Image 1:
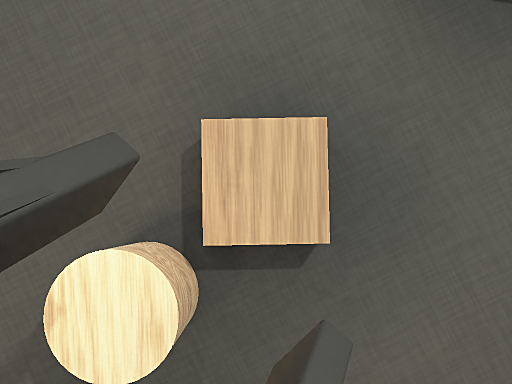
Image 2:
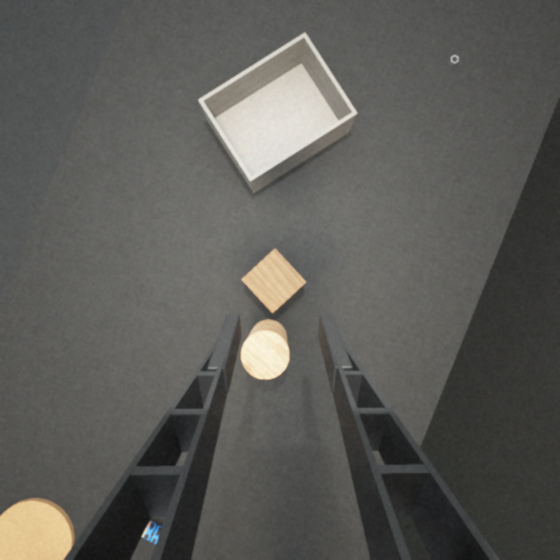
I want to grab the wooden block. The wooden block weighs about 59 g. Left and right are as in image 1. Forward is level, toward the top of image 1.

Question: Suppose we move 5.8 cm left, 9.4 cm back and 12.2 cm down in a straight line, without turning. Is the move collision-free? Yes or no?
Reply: Yes
